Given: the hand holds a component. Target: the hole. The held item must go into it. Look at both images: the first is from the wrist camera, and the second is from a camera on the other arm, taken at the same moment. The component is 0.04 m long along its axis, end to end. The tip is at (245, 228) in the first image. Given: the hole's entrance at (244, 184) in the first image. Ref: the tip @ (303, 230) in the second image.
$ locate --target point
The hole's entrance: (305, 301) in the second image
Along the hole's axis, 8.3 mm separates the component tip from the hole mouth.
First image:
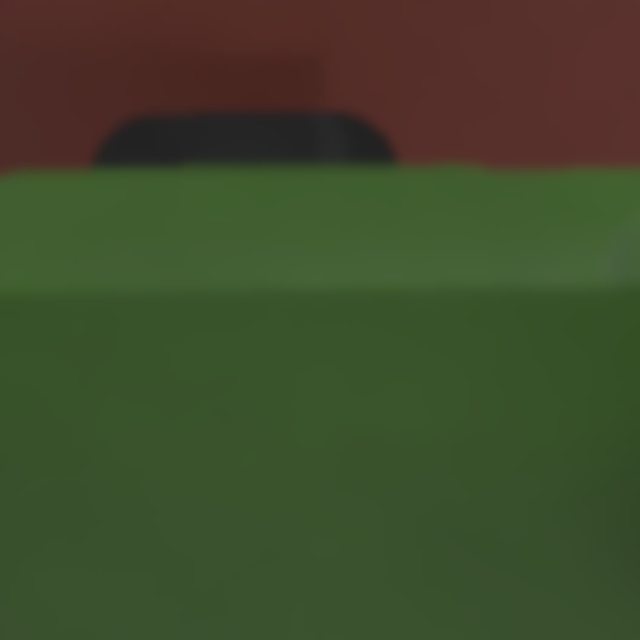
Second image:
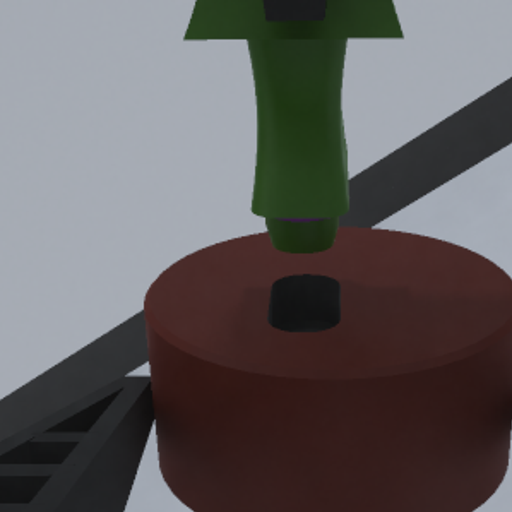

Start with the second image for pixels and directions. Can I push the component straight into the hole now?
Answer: Yes. It's lined up and straight, so push it straight in.
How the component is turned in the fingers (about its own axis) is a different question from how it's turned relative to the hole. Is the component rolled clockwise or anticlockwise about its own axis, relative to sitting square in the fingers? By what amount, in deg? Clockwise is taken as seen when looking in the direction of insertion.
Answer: 0°
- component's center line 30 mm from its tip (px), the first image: (245, 430)
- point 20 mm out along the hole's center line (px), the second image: (301, 123)
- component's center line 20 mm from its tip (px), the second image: (300, 38)
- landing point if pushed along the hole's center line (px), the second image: (305, 301)
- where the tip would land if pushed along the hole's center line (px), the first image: (244, 184)
